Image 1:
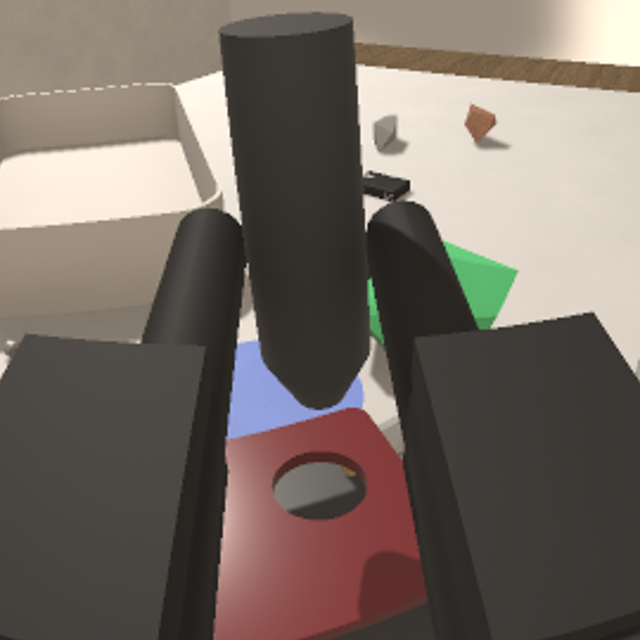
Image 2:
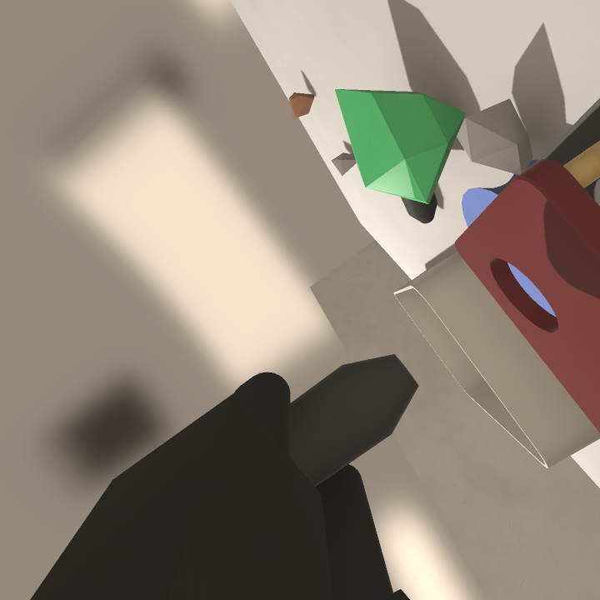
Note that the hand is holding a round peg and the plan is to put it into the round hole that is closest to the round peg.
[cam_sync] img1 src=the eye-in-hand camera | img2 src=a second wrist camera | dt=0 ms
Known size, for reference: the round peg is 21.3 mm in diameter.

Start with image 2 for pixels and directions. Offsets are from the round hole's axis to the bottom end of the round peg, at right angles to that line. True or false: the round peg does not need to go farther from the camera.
False
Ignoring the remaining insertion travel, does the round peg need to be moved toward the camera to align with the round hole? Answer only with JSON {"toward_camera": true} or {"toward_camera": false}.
{"toward_camera": false}
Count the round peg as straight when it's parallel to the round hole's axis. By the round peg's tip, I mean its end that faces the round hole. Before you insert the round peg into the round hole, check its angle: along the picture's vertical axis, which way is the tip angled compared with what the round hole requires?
Up
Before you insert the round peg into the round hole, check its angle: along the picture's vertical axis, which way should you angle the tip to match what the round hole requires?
Down
